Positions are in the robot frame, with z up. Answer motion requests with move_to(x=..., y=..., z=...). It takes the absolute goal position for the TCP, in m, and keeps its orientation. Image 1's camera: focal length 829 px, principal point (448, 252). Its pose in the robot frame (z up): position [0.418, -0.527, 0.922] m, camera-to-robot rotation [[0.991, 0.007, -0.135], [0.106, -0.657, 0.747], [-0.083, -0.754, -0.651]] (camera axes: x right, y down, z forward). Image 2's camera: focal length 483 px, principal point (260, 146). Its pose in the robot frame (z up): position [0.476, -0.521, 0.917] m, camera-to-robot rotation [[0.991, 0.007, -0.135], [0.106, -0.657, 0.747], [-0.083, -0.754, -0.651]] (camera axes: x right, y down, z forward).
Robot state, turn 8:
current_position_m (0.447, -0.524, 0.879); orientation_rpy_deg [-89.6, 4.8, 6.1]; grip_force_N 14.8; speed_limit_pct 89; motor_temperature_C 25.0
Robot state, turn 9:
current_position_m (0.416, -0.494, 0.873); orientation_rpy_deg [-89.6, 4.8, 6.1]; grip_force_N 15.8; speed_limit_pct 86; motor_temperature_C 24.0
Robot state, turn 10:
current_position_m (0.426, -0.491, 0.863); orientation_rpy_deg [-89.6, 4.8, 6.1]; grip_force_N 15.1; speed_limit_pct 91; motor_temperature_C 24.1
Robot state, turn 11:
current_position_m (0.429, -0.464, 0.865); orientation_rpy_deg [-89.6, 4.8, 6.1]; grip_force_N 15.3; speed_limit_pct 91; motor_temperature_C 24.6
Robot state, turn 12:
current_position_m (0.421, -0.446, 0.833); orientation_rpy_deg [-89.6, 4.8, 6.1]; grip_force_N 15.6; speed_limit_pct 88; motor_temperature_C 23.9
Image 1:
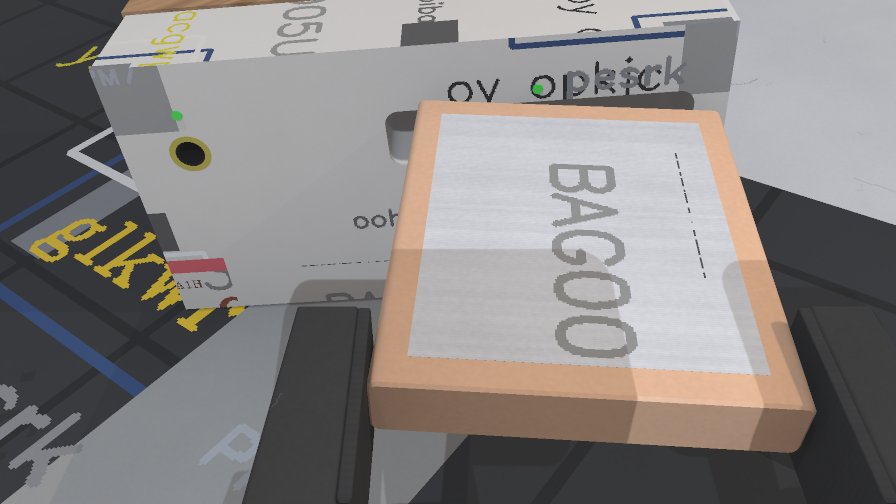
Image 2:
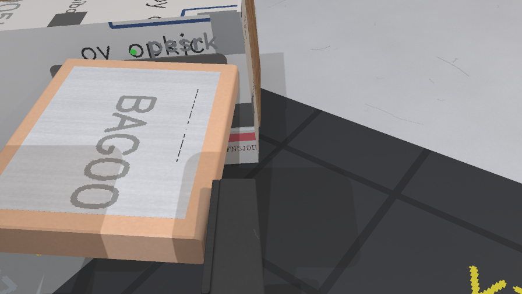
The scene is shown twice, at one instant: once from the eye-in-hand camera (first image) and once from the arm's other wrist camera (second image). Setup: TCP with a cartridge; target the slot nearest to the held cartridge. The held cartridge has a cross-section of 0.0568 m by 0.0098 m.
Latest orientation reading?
[-89.6, 4.8, 6.1]

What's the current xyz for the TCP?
(0.421, -0.446, 0.833)

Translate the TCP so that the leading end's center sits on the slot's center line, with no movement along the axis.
move_to(x=0.416, y=-0.447, z=0.831)

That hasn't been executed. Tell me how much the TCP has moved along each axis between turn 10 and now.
(-0.005, 0.045, -0.030)
